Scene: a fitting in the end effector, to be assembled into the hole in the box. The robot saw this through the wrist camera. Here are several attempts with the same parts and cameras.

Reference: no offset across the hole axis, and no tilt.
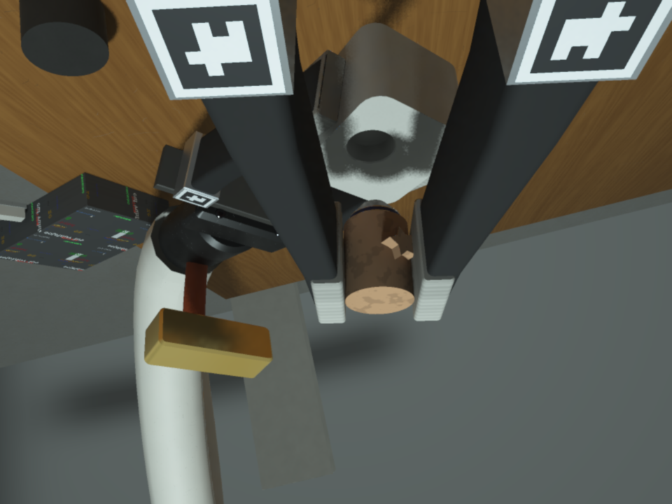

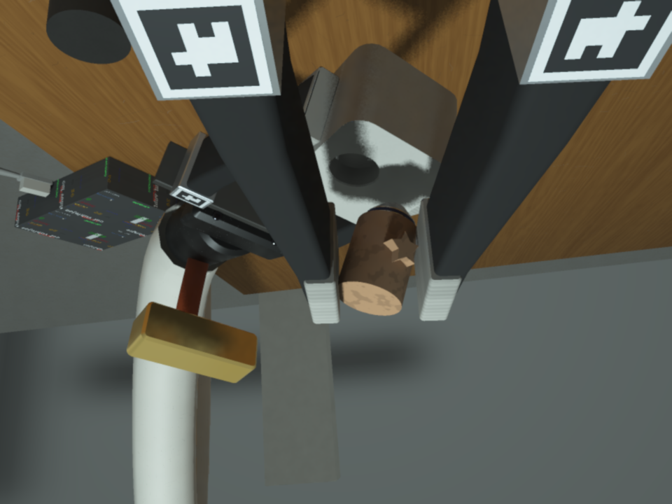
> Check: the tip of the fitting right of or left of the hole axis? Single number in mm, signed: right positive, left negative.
+14.0
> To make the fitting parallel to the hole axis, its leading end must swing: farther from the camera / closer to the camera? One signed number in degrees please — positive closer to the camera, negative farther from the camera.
+0.5
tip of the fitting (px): (393, 209)
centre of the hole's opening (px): (354, 170)
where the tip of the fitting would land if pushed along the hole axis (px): (396, 178)
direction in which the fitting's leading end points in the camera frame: [0.29, -0.83, 0.48]

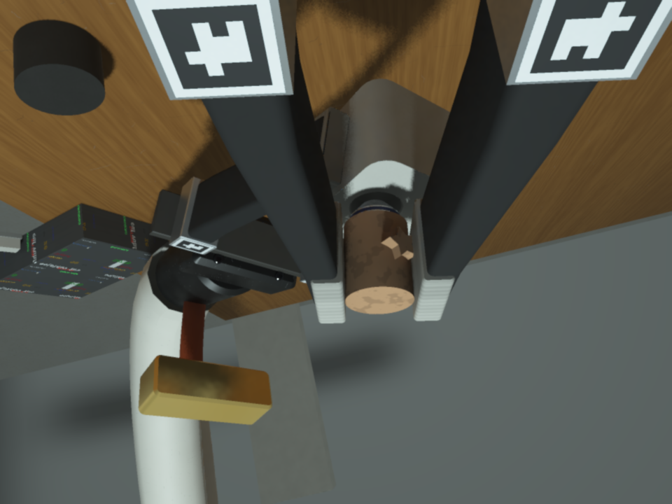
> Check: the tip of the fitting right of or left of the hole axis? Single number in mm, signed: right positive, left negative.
-0.5
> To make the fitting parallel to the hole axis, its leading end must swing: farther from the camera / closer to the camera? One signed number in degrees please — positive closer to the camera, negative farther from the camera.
-1.1
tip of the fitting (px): (374, 206)
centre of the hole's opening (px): (375, 207)
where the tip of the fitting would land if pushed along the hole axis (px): (374, 203)
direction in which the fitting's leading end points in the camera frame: [-0.01, -0.87, 0.49]

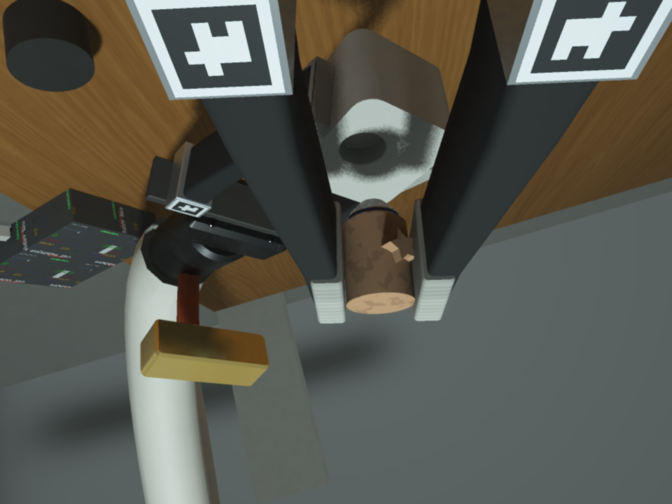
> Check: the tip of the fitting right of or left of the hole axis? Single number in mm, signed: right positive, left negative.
+0.9
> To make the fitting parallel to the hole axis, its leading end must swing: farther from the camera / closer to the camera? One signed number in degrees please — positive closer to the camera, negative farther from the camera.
-5.9
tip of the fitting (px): (371, 205)
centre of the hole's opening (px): (362, 149)
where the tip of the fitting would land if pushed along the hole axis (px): (364, 139)
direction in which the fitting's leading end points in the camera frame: [-0.05, -0.91, 0.41]

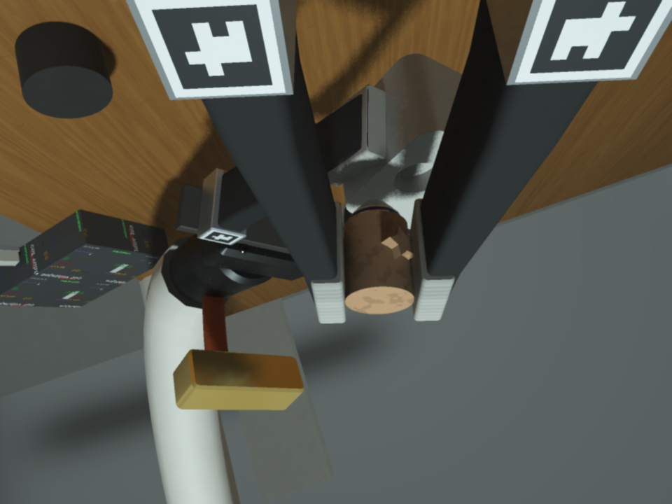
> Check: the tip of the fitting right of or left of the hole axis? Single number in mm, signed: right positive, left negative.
-15.6
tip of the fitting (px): (374, 206)
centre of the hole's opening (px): (418, 179)
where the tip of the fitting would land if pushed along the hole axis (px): (369, 178)
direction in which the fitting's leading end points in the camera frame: [-0.01, -0.87, 0.49]

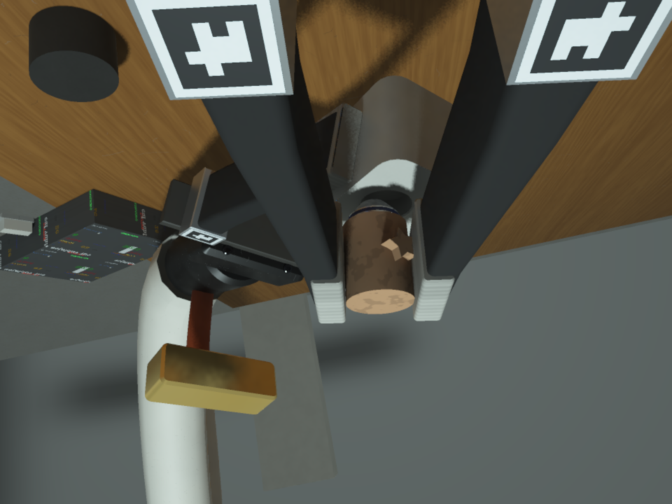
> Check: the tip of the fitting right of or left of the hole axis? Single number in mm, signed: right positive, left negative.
-4.3
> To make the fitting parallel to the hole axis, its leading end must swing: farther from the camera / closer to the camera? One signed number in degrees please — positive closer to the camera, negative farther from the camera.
-2.7
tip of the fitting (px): (372, 205)
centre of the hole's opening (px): (386, 205)
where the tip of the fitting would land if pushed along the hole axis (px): (372, 201)
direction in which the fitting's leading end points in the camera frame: [-0.03, -0.89, 0.45]

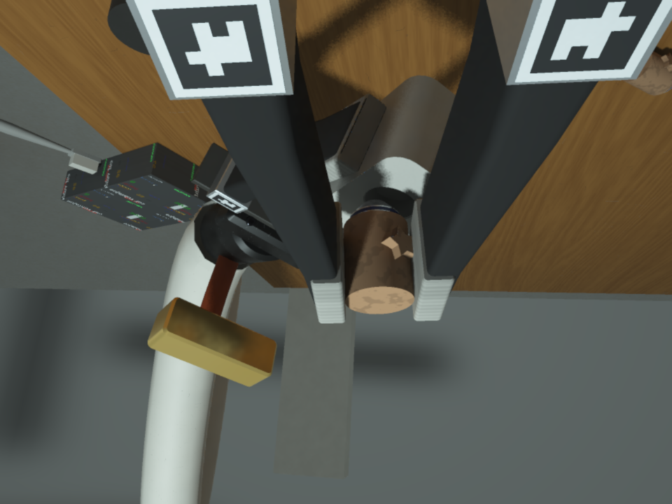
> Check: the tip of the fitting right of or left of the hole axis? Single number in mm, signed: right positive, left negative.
-4.5
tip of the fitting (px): (374, 206)
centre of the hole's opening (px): (389, 204)
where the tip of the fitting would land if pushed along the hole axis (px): (375, 201)
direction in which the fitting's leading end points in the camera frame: [-0.01, -0.87, 0.49]

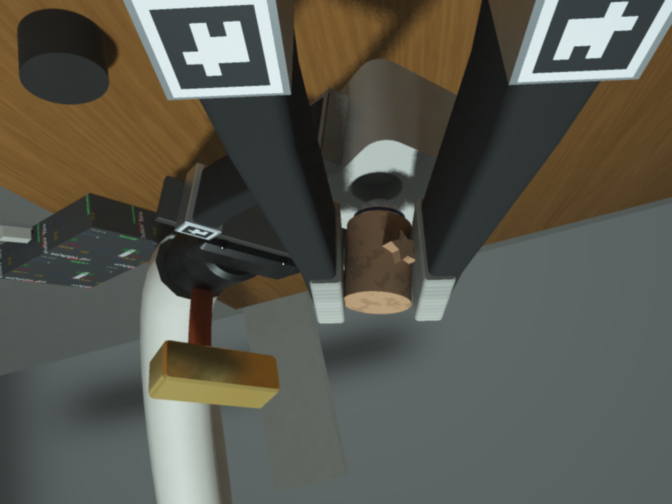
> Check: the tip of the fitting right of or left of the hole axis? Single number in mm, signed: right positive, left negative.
+0.7
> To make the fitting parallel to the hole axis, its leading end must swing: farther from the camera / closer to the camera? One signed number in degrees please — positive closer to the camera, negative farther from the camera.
-3.7
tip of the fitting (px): (379, 205)
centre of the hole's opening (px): (376, 188)
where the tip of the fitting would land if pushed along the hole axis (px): (378, 185)
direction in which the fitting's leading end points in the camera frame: [0.07, -0.90, 0.42]
